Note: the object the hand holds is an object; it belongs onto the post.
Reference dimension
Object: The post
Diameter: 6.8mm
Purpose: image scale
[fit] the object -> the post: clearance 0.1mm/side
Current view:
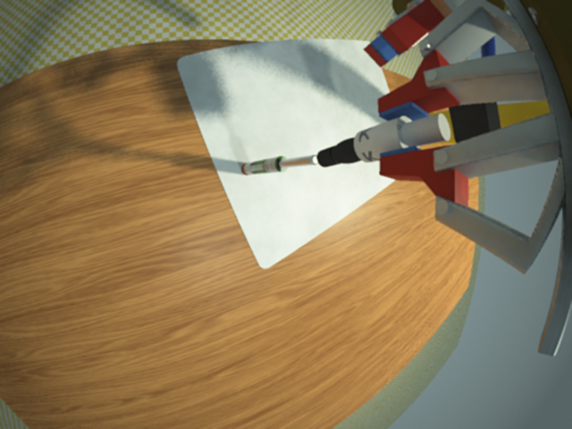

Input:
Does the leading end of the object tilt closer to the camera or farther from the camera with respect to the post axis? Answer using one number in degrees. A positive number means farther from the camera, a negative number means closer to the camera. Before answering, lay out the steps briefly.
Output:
Leading end at [323, 158]
50 mm back along its center line: [390, 140]
If it were straight, that would be at [395, 152]
The difference has a component of 3.7 px closer to the camera
At about 1.2 px/mm, that's 3.7 / 1.2 = 3.1 mm
Its tail end leans asin(3.1 / 50) = 4° that way, so its leading end points farther from the camera
=> 4
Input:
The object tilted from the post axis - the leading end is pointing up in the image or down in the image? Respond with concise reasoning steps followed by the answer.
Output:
Leading end at [323, 158]
50 mm back along its center line: [390, 140]
If it were straight, that would be at [395, 152]
The difference has a component of 12.5 px up in the image
At about 2.29 px/mm, that's 12.5 / 2.29 = 5.5 mm
Its tail end leans asin(5.5 / 50) = 6° that way, so its leading end points down in the image
=> Down
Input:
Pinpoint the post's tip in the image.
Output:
[315, 159]
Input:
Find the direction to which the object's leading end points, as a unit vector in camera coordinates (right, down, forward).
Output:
[-0.44, -0.02, 0.90]
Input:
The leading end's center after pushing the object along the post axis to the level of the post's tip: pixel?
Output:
[315, 159]
